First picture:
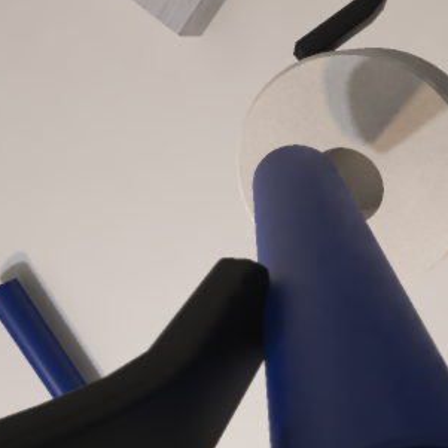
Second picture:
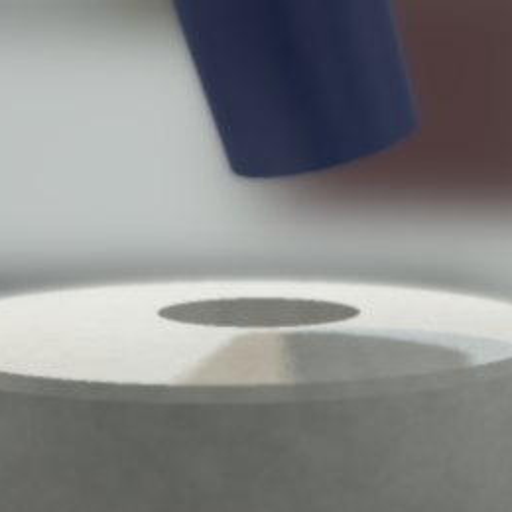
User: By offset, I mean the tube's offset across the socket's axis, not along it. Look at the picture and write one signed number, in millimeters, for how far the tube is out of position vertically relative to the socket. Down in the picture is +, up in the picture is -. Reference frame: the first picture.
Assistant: -2.8 mm
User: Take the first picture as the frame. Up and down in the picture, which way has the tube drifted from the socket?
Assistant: Up
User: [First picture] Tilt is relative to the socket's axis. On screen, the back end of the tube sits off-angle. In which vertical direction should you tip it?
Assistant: Up
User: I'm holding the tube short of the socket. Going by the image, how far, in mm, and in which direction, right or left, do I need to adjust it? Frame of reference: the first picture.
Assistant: 5.1 mm, right
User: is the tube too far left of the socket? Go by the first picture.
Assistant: yes
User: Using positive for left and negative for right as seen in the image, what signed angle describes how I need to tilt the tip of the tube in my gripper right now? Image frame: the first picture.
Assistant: -20.8°
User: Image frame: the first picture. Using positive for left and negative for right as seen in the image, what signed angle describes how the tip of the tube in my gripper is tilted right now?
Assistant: 20.8°
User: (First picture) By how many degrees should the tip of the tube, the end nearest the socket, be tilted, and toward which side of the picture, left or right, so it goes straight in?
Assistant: 20.8° to the right
